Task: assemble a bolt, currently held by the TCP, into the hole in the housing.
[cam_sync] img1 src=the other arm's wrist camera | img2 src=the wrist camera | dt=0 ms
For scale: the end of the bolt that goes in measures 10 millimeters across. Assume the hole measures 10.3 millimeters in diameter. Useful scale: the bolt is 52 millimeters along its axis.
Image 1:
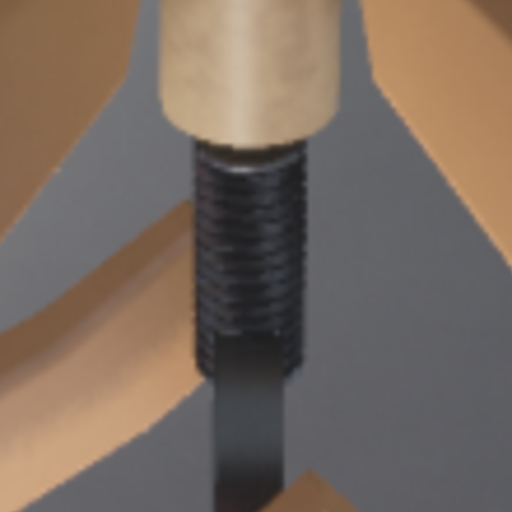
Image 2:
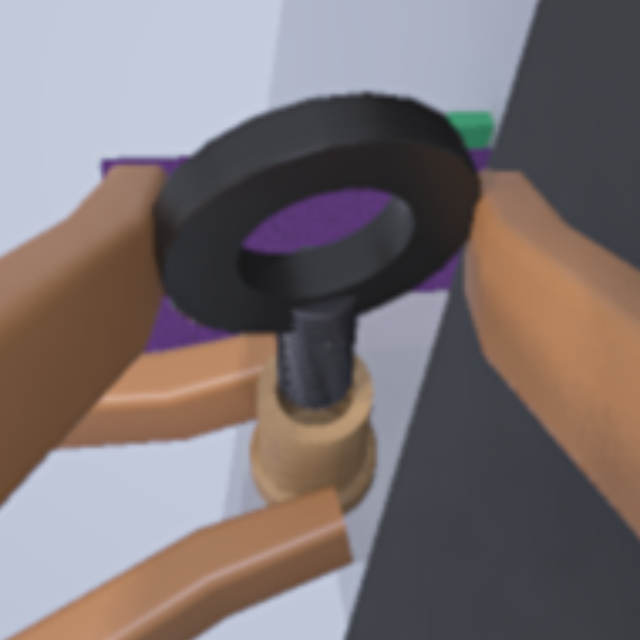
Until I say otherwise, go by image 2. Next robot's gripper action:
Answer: It's lined up and straight, so push it straight in.
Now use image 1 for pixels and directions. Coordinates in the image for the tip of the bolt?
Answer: (250,135)
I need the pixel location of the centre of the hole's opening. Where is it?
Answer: (250,98)
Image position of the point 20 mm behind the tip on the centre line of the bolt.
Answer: (249,332)
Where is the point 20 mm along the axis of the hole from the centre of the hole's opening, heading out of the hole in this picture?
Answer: (248,298)
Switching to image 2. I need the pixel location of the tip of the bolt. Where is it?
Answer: (315,376)
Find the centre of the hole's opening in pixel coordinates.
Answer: (315,389)
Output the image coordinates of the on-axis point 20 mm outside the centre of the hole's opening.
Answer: (317,311)
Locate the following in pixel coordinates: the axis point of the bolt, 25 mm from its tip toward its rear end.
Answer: (317,272)
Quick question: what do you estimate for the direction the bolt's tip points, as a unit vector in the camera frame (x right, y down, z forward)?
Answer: [-0.02, 0.61, 0.79]
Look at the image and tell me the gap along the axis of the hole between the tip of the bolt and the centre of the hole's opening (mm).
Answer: 4
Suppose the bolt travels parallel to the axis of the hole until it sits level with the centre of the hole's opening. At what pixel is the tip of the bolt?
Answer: (315,389)
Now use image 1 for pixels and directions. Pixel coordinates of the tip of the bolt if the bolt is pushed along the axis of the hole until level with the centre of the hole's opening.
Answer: (250,98)
